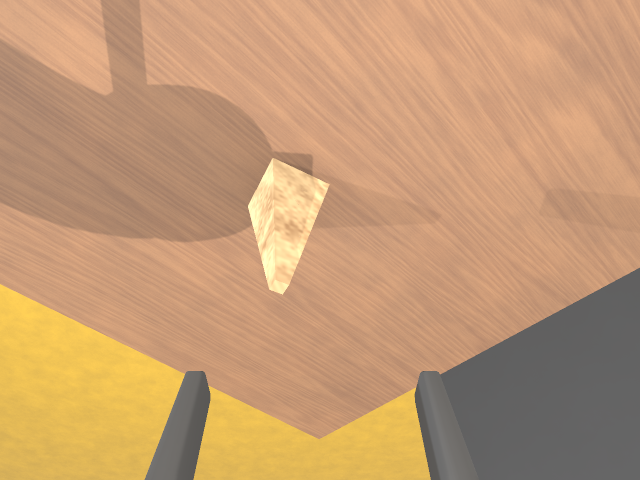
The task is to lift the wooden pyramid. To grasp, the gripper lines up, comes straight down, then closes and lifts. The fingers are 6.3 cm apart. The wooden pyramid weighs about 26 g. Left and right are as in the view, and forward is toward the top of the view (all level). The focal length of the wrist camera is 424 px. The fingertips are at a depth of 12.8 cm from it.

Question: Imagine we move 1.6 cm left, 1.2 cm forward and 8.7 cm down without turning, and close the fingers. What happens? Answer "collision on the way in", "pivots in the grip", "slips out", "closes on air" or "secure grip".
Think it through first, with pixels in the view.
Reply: Open fingertips: (207, 196) and (348, 197)
Their height above the table: 5.7 cm
Way in: clear.
Between the pads: nothing. They close 1.6 cm to the side of it.
Answer: closes on air

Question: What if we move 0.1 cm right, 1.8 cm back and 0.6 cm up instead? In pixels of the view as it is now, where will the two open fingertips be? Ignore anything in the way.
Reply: (216, 434) and (416, 433)

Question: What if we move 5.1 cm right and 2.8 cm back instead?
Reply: (371, 430) and (555, 430)

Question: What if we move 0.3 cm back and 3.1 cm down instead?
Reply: (226, 313) and (400, 314)

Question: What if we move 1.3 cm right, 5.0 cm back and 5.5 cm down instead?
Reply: (274, 343) and (406, 343)

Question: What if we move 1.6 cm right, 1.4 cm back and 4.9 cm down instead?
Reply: (277, 298) and (429, 298)

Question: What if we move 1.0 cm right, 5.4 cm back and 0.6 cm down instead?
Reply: (260, 451) and (422, 451)

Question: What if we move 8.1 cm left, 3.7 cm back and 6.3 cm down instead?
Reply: (74, 313) and (208, 313)

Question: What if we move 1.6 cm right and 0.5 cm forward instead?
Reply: (258, 373) and (472, 373)
